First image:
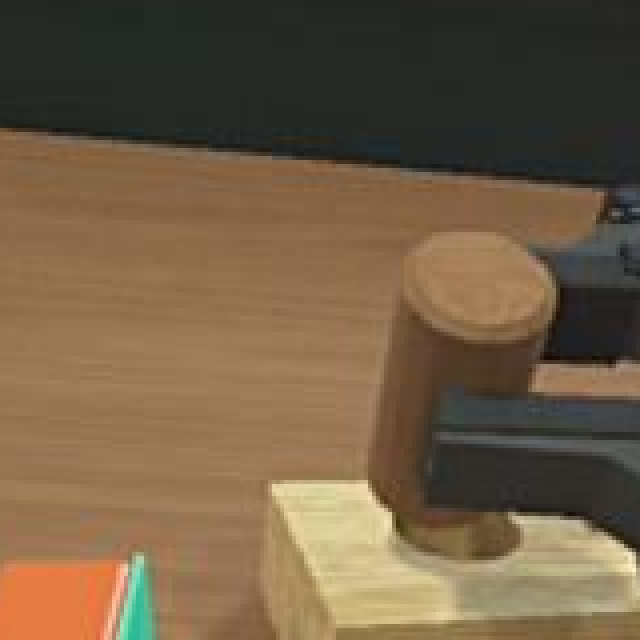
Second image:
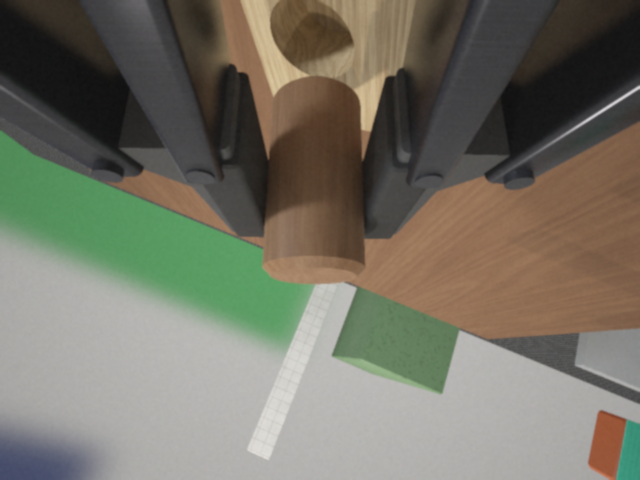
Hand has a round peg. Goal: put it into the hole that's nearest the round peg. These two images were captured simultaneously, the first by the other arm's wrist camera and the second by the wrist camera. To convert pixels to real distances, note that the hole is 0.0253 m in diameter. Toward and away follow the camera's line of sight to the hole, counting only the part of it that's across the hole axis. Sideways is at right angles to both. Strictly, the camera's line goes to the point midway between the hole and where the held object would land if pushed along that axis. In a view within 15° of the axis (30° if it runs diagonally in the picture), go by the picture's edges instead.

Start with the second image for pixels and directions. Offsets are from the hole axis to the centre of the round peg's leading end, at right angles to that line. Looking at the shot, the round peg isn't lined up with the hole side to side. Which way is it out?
Right
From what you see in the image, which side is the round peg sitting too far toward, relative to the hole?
The right
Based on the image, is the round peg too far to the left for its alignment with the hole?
No
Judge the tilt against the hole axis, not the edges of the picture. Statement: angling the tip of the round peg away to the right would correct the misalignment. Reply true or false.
true
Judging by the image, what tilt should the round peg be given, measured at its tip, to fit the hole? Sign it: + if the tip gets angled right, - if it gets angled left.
21°
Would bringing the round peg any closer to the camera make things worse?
No
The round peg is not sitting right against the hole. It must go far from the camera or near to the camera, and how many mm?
Near to the camera, by 4.8 mm.
